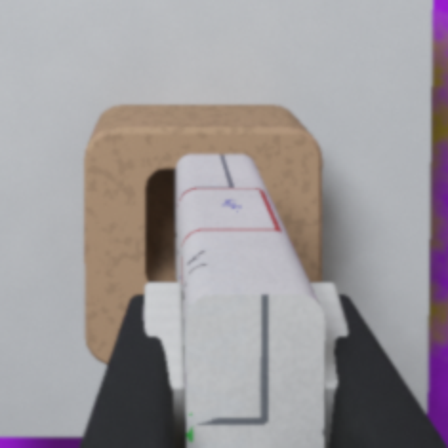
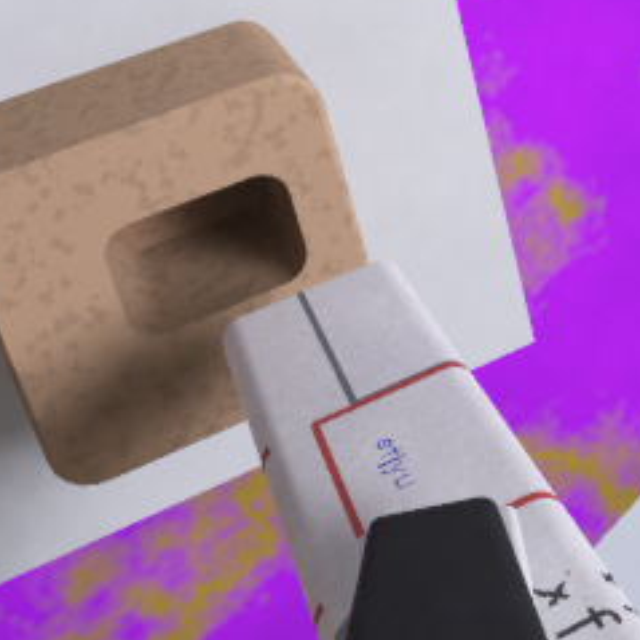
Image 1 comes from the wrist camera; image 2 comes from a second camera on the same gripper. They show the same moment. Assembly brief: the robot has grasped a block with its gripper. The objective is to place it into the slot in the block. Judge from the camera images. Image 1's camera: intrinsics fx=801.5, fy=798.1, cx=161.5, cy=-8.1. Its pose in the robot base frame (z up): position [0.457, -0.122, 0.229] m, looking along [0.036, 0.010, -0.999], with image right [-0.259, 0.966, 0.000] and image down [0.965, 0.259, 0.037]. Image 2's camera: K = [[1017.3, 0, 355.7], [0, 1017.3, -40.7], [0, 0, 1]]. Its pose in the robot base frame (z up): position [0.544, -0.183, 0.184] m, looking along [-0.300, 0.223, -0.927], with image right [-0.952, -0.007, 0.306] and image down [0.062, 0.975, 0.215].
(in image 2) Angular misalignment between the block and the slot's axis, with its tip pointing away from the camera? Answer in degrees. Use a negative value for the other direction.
0
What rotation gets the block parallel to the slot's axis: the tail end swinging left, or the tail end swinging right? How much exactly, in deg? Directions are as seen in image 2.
0°
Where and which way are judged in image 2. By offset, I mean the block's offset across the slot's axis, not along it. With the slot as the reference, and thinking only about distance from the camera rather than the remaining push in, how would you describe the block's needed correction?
Closer to the camera
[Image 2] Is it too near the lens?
No
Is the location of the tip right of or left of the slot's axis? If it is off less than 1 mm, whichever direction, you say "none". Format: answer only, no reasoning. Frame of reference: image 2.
Right
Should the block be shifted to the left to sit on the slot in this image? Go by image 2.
Yes
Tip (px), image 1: [216, 216]
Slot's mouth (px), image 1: [187, 230]
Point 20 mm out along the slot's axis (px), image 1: [190, 259]
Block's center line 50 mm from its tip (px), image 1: [237, 319]
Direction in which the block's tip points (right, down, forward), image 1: [0.00, -0.04, 1.00]
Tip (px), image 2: [322, 338]
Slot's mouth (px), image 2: [209, 255]
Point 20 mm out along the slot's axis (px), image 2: [233, 321]
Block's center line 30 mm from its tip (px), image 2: [392, 480]
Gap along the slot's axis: 25 mm
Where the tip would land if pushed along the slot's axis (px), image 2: [282, 256]
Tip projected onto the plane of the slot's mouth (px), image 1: [209, 185]
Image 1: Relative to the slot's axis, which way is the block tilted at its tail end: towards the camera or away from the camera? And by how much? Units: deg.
0°
